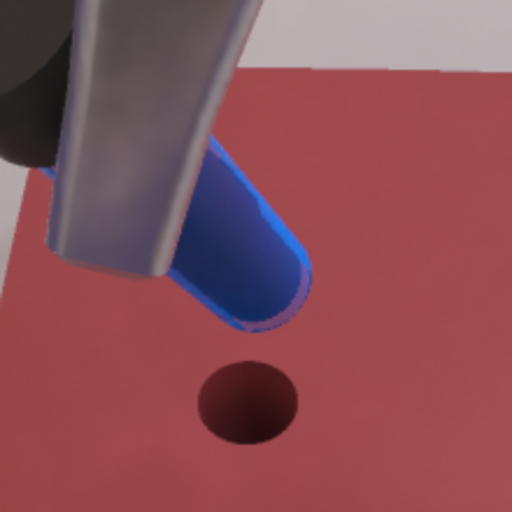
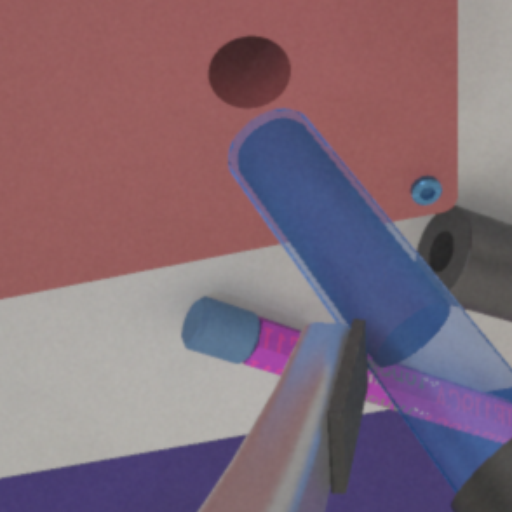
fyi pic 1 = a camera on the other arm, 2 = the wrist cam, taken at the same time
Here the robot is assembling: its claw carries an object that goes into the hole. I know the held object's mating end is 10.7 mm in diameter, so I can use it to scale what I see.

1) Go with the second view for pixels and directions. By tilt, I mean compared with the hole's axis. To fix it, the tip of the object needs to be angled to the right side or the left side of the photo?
It needs to be angled to the right side.
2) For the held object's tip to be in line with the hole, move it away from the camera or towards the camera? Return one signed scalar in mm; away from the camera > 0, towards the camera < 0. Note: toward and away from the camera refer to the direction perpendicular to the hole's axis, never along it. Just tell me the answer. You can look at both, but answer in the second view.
2.0
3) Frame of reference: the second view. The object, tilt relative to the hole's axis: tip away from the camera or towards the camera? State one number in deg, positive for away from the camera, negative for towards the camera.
-19
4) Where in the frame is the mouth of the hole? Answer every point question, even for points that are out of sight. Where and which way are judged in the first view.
(247, 401)
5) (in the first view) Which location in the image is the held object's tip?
(262, 282)
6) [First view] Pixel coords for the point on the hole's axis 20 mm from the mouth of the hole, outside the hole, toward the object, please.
(241, 287)
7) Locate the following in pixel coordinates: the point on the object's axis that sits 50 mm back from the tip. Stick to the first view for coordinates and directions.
(8, 26)
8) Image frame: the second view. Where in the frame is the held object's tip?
(266, 140)
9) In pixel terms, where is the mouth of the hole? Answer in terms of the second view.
(250, 73)
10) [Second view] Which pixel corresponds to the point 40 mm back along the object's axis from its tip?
(484, 428)
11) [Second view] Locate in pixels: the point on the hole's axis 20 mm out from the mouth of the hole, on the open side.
(268, 151)
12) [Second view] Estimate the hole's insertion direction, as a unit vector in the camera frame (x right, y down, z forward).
[-0.26, -0.47, 0.84]
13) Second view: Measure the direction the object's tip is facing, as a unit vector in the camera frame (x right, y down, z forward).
[-0.58, -0.61, 0.54]
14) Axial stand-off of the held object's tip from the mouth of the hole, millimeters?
20.7 mm
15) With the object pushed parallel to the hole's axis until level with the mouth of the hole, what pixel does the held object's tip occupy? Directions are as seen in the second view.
(247, 60)
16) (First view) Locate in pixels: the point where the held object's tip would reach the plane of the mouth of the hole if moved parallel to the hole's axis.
(265, 401)
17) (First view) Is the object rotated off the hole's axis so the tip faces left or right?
right
